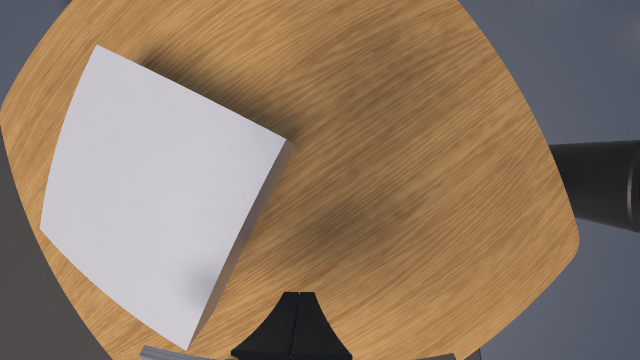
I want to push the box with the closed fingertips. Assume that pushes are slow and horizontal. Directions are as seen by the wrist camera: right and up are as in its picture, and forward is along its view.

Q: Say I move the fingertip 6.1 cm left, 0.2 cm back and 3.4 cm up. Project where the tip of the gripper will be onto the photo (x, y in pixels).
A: (168, 220)

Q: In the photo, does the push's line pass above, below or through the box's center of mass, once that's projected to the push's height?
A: Through it

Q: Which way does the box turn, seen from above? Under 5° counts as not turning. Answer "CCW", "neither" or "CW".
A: neither
